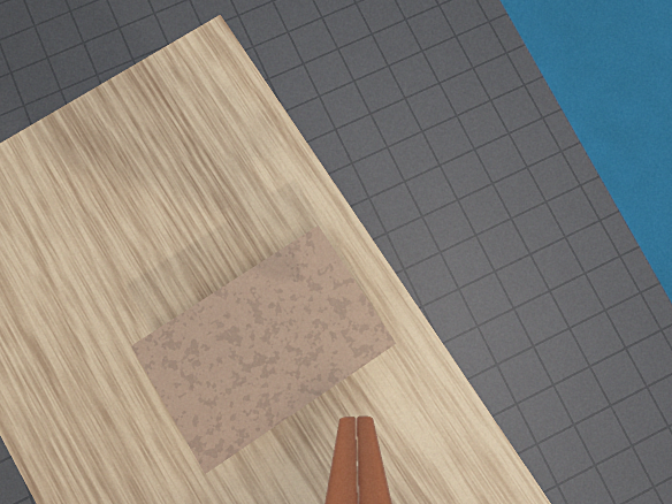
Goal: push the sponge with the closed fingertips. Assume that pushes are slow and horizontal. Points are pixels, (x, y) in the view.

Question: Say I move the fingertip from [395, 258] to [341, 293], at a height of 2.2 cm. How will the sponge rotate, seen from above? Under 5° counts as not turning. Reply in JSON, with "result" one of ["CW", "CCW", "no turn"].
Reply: {"result": "no turn"}
